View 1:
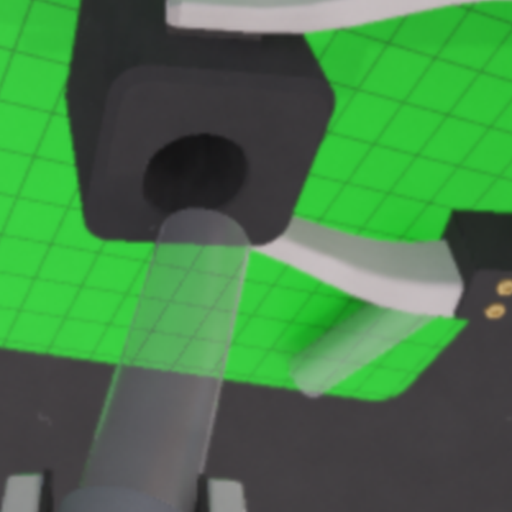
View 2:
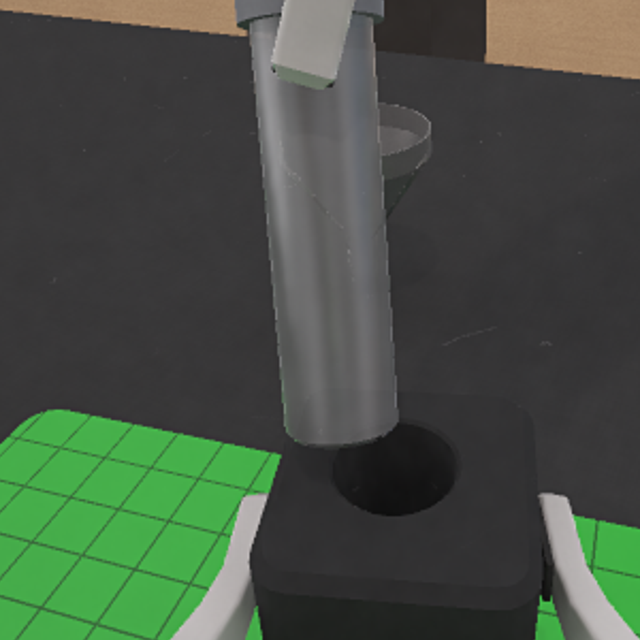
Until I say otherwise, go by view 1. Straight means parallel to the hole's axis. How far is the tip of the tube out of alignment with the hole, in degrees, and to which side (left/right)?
21 degrees, right
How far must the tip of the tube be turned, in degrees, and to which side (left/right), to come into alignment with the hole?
21 degrees, left
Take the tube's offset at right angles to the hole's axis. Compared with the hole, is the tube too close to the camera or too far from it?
Too far
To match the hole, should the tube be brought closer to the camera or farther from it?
Closer
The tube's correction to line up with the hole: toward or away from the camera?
Toward
